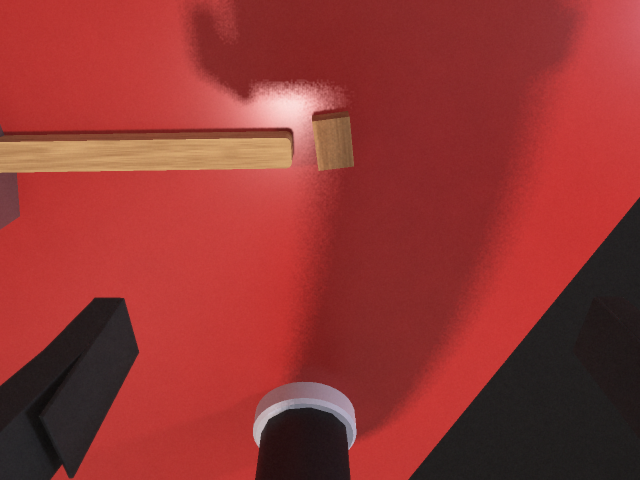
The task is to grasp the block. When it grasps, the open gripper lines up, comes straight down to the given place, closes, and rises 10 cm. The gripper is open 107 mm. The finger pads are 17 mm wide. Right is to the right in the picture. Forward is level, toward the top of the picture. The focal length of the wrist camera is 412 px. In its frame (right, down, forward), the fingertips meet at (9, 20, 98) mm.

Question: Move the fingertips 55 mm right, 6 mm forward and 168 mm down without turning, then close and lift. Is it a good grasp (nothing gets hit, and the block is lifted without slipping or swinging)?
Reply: No

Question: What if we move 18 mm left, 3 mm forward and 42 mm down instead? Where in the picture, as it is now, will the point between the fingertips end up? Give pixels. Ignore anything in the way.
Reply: (291, 231)

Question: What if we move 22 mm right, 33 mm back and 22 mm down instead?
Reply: (417, 361)

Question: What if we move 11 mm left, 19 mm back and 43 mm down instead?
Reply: (313, 286)

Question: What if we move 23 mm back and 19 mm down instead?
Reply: (349, 341)

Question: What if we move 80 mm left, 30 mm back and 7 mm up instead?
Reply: (43, 434)

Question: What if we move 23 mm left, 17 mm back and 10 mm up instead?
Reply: (262, 409)

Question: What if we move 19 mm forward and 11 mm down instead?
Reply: (357, 235)
